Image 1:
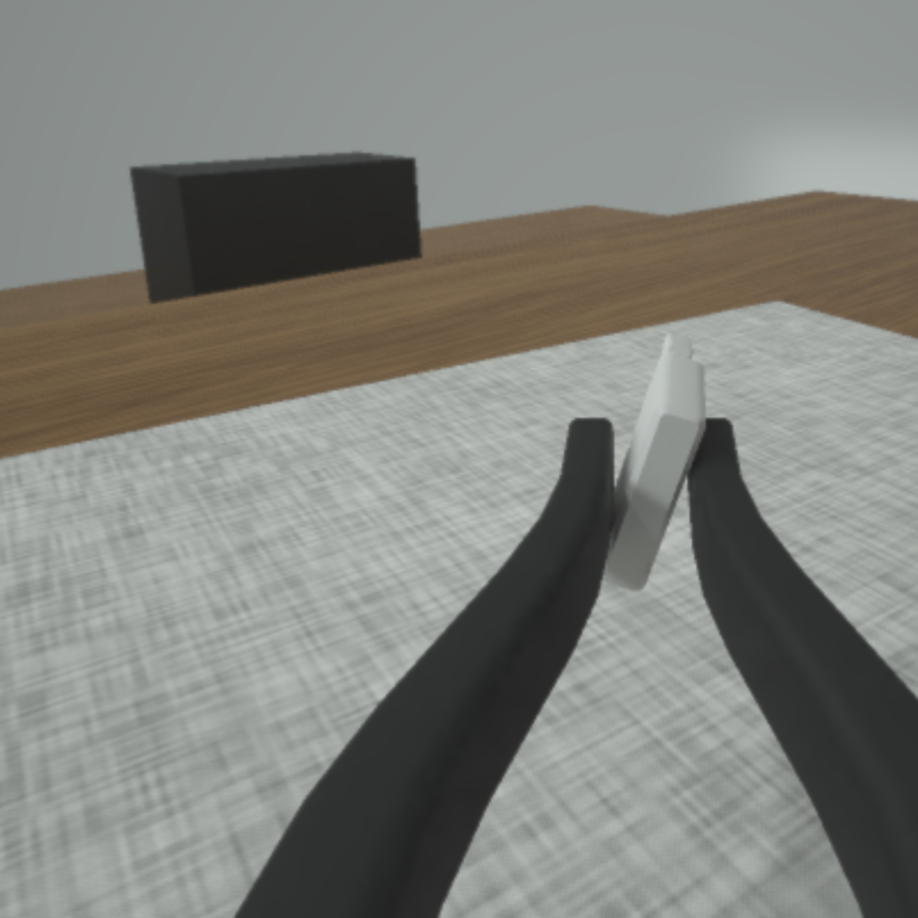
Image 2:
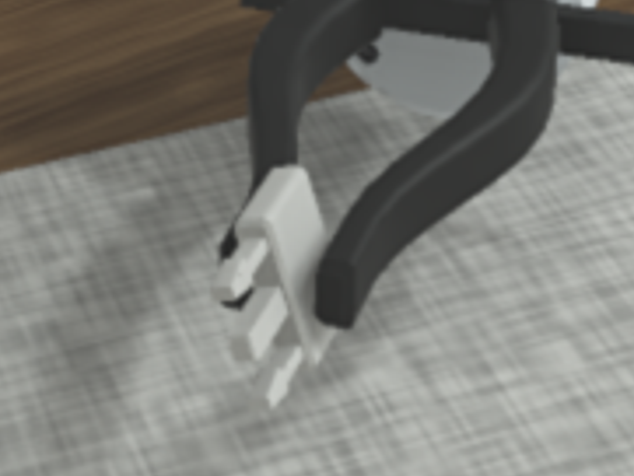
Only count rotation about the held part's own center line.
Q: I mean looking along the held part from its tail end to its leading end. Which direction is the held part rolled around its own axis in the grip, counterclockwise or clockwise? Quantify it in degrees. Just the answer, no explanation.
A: 18° clockwise

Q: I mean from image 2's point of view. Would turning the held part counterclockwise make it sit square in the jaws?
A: No

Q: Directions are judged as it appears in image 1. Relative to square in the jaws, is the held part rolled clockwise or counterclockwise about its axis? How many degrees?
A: 18° clockwise

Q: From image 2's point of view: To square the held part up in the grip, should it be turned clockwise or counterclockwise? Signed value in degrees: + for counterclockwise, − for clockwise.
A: -18
